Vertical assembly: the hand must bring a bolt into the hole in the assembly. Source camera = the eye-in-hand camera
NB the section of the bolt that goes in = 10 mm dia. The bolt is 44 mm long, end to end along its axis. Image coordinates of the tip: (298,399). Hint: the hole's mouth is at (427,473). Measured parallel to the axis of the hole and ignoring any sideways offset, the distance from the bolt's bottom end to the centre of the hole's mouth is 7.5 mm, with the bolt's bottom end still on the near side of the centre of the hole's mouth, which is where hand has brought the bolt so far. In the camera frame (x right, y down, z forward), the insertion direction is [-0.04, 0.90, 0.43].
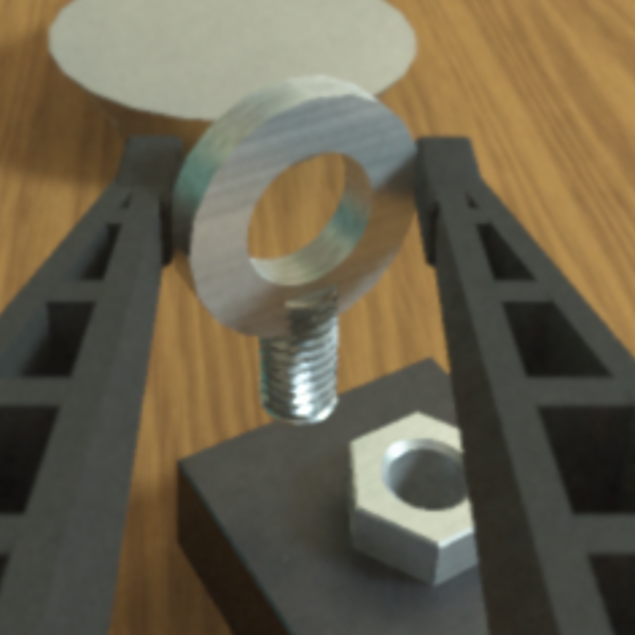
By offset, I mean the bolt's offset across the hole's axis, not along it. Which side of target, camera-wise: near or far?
Far.

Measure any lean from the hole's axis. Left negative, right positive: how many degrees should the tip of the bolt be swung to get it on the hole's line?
-3°

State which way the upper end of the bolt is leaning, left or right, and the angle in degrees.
Left, 3 degrees

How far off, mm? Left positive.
17.2 mm

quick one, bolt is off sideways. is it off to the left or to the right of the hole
to the left

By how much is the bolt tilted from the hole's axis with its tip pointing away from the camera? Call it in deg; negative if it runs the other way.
-1

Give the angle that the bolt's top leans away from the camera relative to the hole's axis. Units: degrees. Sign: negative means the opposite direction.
1

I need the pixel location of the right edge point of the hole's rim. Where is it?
(468,478)

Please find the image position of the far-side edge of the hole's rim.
(428,443)

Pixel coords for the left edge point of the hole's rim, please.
(387,468)

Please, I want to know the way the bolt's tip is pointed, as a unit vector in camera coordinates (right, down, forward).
[0.00, 0.91, 0.40]

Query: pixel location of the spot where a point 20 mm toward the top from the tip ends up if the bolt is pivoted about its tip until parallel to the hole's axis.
(305,271)

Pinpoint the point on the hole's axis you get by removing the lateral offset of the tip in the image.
(433,429)

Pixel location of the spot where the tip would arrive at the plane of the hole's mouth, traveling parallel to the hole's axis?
(295,443)
